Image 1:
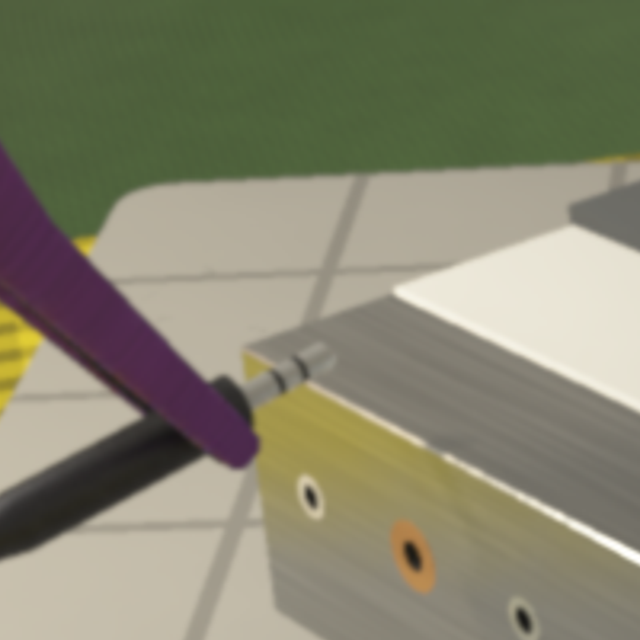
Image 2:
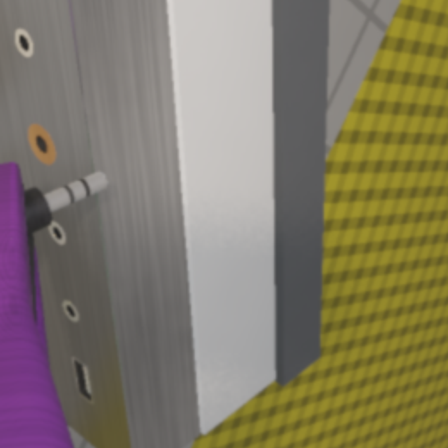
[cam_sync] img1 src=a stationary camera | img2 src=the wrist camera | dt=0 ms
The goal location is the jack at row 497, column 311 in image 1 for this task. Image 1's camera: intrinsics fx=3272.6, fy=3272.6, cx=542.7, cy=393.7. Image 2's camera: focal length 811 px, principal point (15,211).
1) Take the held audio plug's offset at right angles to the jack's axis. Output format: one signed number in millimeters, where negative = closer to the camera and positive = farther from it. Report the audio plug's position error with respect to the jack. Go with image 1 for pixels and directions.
-31.2
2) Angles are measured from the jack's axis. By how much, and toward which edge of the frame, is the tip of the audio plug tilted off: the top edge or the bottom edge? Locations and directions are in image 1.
8° toward the top edge
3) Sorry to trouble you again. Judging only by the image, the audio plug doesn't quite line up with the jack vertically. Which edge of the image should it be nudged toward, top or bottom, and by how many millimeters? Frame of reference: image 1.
Bottom, 16.5 mm
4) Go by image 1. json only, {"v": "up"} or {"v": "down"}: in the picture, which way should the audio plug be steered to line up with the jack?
{"v": "down"}
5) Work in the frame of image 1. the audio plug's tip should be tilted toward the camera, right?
no
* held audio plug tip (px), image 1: (328,353)
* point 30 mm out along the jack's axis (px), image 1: (115,572)
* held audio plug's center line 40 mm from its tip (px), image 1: (56,500)
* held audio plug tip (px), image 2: (103,179)
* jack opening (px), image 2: (24,42)
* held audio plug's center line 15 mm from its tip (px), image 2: (36,208)
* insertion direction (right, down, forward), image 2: [0.80, -0.42, 0.43]
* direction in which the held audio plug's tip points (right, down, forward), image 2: [0.87, -0.38, 0.31]
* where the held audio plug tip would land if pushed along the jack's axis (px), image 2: (128,165)
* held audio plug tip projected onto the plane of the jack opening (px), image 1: (371,338)
